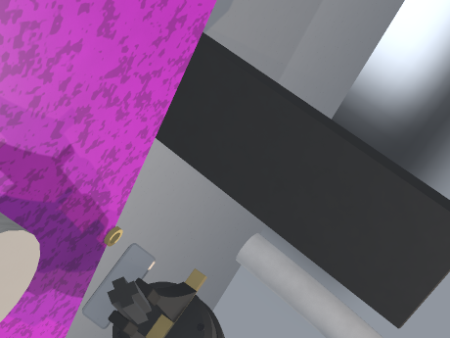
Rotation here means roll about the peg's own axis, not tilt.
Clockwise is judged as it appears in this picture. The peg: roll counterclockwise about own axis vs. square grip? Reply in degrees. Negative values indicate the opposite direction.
-30.7
